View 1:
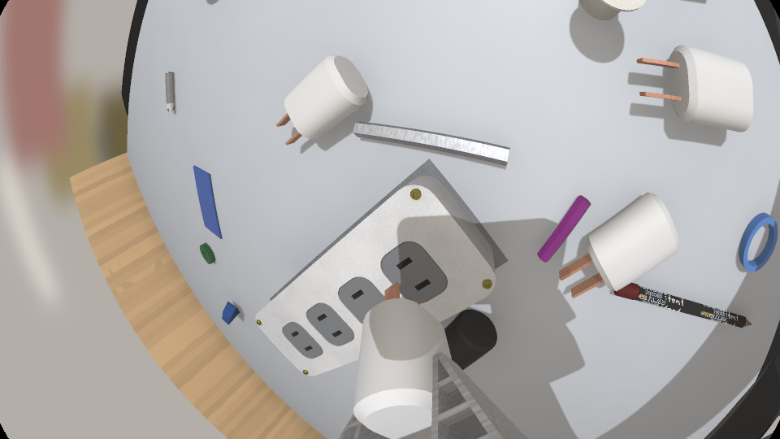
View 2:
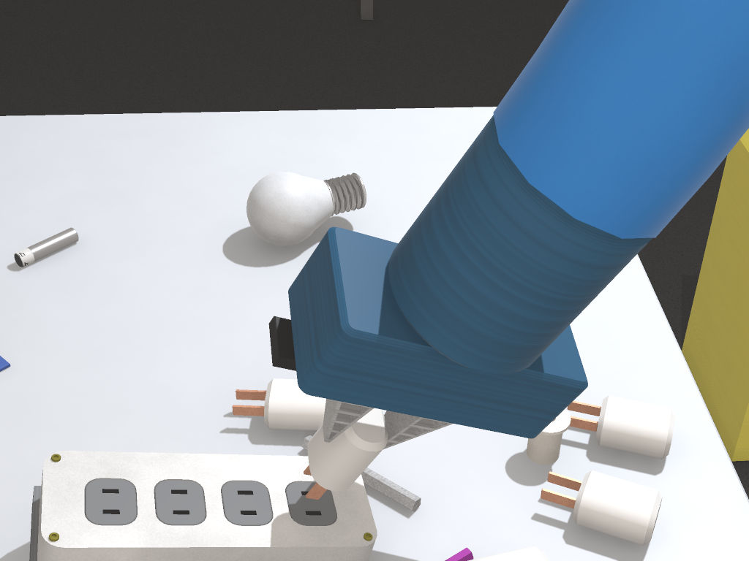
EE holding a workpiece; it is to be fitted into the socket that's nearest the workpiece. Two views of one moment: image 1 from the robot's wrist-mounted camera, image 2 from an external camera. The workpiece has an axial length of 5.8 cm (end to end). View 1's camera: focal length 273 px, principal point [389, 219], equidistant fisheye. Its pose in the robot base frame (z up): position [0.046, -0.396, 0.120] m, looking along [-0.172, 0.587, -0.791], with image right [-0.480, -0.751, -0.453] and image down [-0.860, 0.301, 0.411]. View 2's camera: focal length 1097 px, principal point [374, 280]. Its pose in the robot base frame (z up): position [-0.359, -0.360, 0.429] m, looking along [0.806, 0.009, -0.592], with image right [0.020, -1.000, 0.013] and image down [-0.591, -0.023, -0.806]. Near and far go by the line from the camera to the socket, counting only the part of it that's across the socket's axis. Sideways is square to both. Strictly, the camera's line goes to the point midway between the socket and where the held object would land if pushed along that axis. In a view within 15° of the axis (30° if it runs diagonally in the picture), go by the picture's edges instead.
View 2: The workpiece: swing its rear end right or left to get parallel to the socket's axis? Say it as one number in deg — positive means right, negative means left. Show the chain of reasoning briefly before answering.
Tip at [310, 485]
50 mm back along its center line: [359, 428]
If it were straight, that would be at [333, 406]
The difference has a component of 30.8 px right
At about 2.26 px/mm, that's 30.8 / 2.26 = 13.6 mm
Its rear end leans asin(13.6 / 50) = 16° that way, so its tip points left
=> -16
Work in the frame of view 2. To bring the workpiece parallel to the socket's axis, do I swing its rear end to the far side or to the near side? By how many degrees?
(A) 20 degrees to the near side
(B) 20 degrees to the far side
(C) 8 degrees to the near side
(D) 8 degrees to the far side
D
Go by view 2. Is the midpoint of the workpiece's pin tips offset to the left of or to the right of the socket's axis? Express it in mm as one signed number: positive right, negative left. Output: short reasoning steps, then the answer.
Tip at [310, 485], socket at [311, 503]
Gap along the axis ≈ 13.1 mm
Pushed straight in, it lands at [305, 505]
Its miss has a component of 5.3 px left
Scale that way ≈ 2.1 px/mm
Offset = 5.3 / 2.1 = 2.5 mm
=> -2.5
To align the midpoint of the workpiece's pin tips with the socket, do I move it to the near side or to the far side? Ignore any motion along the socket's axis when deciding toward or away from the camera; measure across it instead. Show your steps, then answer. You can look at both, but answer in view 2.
View 2: tip at [310, 485], socket at [311, 503]
View 1: tip at [402, 296], socket at [413, 274]
Let g be the gap along the axis, d the offset away from view 2's camera, and s the offset to the right in view 2
s ≈ -2.5 mm
In view 2 it looks 7.5 mm out along the axis: 0.71 g + 0.7 d = 7.5
In view 1 it looks 9.9 mm out along the axis: 0.52 g - 0.64 d - 0.56 s = 9.9
Solving: g = 13.1 mm, d = -2.6 mm
=> Far side
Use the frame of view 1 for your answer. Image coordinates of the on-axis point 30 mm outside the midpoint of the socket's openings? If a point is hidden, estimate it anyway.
[393, 314]
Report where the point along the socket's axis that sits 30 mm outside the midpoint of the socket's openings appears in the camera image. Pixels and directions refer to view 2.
[324, 457]
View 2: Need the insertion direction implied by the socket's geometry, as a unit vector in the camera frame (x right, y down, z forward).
[-0.23, 0.81, 0.54]
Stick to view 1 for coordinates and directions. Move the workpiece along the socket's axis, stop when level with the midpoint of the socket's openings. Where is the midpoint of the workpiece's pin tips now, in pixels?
[410, 280]
